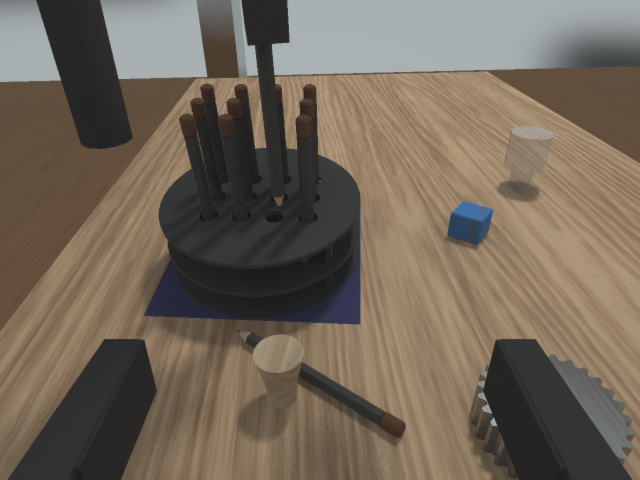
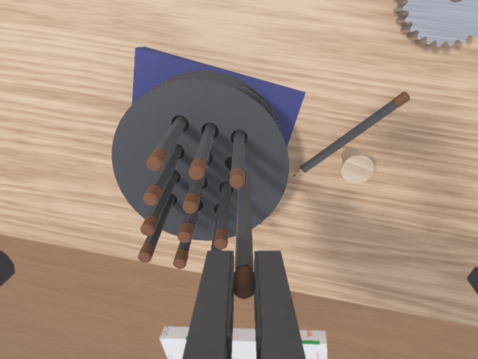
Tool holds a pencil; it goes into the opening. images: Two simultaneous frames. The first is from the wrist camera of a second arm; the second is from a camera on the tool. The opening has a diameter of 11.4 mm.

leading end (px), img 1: (279, 208)
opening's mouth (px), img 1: (274, 216)
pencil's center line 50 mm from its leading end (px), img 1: (271, 125)
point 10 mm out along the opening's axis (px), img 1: (273, 202)
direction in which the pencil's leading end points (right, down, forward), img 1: [0.02, 0.76, 0.65]
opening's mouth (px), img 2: (232, 164)
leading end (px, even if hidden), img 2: (244, 167)
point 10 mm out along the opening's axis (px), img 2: (232, 170)
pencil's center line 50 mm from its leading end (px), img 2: (244, 209)
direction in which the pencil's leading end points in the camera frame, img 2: [0.00, -0.49, 0.87]
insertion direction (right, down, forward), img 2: [0.00, -0.49, 0.87]
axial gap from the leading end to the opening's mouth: 11 mm
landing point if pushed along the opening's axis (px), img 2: (244, 160)
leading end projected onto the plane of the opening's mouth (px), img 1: (281, 224)

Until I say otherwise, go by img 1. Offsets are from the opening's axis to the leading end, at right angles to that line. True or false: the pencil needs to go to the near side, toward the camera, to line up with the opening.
False

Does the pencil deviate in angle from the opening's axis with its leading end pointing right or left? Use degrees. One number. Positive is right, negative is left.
0

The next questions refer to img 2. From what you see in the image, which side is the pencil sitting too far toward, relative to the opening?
The right

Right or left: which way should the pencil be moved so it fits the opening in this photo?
left
